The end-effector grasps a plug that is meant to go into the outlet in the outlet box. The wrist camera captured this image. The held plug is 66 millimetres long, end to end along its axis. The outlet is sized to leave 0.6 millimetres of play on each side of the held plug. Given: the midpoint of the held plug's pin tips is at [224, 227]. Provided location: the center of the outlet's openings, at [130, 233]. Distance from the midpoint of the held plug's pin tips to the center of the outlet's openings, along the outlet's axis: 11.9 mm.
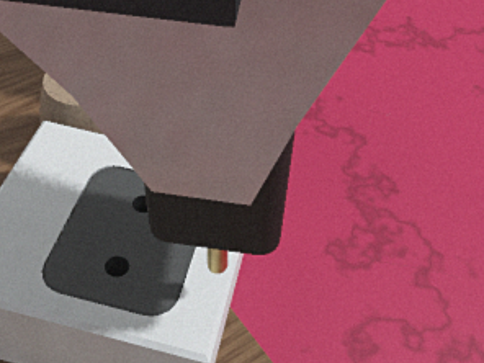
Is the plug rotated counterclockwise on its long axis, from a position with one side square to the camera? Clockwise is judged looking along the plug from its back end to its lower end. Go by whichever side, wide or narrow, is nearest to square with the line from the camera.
no
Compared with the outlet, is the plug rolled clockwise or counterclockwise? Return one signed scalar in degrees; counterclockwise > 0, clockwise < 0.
+4
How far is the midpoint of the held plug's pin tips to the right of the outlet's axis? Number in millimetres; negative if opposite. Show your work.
Lower end at [224, 227], outlet at [130, 233]
Gap along the axis ≈ 11.9 mm
Pushed straight in, it lands at [219, 259]
Its miss has a component of 90.6 px right
Scale that way ≈ 4.27 px/mm
Offset = 90.6 / 4.27 = 21.2 mm
Final answer: +21.2
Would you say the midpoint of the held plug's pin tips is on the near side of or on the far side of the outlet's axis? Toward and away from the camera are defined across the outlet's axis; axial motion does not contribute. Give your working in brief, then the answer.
Lower end at [224, 227], outlet at [130, 233]
Gap along the axis ≈ 11.9 mm
Pushed straight in, it lands at [219, 259]
Its miss has a component of 20.0 px to the near side
Scale that way ≈ 3.52 px/mm
Offset = 20.0 / 3.52 = 5.7 mm
Final answer: near side
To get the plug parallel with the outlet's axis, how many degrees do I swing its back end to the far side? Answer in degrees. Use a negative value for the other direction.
+6
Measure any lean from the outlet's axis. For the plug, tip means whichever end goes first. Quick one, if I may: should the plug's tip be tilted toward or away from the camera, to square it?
Toward
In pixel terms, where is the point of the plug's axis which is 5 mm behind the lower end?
[224, 215]
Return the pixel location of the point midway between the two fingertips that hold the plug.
[223, 102]
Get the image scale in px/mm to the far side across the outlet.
3.5
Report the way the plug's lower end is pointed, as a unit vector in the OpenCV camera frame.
[-0.02, 0.67, 0.74]
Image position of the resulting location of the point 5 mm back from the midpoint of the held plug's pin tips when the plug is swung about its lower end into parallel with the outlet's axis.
[226, 213]
